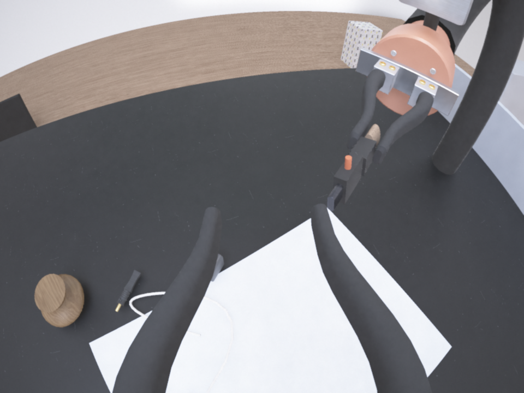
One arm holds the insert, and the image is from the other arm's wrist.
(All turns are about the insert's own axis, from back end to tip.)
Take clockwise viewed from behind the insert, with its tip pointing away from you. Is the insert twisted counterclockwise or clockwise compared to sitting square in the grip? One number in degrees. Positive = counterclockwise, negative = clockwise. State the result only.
-12
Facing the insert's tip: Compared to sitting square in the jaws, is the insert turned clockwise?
No
